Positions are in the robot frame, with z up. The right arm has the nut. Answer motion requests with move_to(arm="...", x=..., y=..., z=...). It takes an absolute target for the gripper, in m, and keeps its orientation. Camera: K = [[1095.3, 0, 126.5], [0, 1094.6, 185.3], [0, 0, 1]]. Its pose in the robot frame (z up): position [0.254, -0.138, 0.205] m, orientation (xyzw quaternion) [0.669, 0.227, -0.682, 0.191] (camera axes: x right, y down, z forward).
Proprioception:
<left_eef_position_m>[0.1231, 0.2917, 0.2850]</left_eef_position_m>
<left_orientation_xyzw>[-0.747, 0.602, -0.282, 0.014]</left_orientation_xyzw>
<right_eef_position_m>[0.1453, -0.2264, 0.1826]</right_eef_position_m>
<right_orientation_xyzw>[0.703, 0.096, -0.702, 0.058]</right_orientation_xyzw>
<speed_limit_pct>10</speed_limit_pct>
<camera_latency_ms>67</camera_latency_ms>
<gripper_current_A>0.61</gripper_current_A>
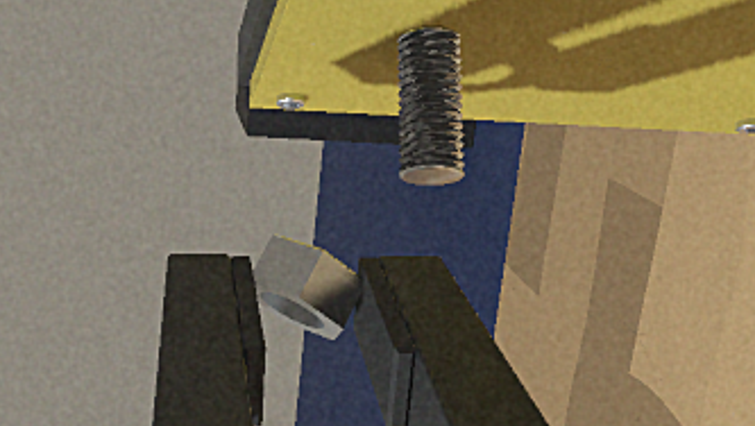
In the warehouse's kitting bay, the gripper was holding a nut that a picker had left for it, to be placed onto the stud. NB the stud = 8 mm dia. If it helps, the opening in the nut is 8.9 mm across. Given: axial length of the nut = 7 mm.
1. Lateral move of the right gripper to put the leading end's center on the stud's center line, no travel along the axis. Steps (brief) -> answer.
Now at [0.1453, -0.2264, 0.1826]
Move by [0.0035, 0.0041, -0.0134]
x: 0.1453 + 0.0035 = 0.1488
y: -0.2264 + 0.0041 = -0.2223
z: 0.1826 - 0.0134 = 0.1692
=> move_to(arm="right", x=0.1488, y=-0.2223, z=0.1692)
